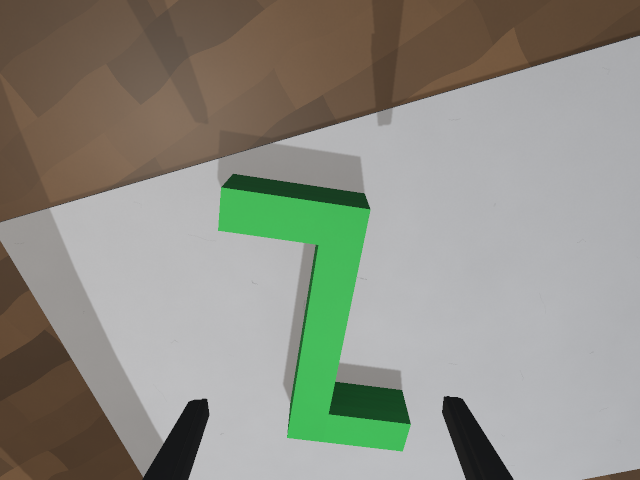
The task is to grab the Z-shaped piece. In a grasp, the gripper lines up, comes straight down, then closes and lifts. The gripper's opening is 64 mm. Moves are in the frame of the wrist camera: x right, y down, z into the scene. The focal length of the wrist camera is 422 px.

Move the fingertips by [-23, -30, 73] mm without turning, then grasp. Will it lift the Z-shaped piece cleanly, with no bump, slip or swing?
No.

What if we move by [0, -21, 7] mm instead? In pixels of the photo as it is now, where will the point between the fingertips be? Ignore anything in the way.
[325, 323]

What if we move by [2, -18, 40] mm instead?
[329, 314]
